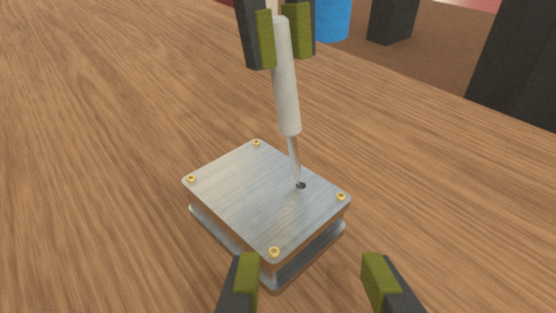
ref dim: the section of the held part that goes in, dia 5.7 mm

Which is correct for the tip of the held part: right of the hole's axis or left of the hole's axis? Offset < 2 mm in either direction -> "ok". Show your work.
Tip at [298, 185], hole at [300, 185]
Gap along the axis ≈ 0.4 mm
Pushed straight in, it lands at [298, 185]
Its miss has a component of 2.5 px left
Scale that way ≈ 1.67 px/mm
Offset = 2.5 / 1.67 = 1.5 mm
Final answer: ok

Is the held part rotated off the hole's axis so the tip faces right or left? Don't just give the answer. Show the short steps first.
Tip at [298, 185]
50 mm back along its center line: [287, 107]
If it were straight, that would be at [302, 113]
The difference has a component of 15.2 px left
At about 1.95 px/mm, that's 15.2 / 1.95 = 7.8 mm
Its rear end leans asin(7.8 / 50) = 9° that way, so its tip points right
Final answer: right

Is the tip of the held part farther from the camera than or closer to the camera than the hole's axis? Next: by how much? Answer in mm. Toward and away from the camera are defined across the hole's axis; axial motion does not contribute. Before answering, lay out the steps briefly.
Tip at [298, 185], hole at [300, 185]
Gap along the axis ≈ 0.4 mm
Pushed straight in, it lands at [298, 185]
Its miss has a component of 0.5 px closer to the camera
Scale that way ≈ 1.16 px/mm
Offset = 0.5 / 1.16 = 0.4 mm
Final answer: 0.4 mm closer

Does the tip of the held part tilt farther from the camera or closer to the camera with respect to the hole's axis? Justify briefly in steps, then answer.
Tip at [298, 185]
50 mm back along its center line: [287, 107]
If it were straight, that would be at [302, 113]
The difference has a component of 7.1 px farther from the camera
At about 1.0 px/mm, that's 7.1 / 1.0 = 7.1 mm
Its rear end leans asin(7.1 / 50) = 8° that way, so its tip points closer to the camera
Final answer: closer
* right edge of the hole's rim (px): [306, 185]
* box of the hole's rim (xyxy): [295, 181, 306, 189]
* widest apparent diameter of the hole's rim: 11 px
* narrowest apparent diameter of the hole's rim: 7 px
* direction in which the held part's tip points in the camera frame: [0.15, 0.86, 0.49]
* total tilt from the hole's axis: 12 degrees
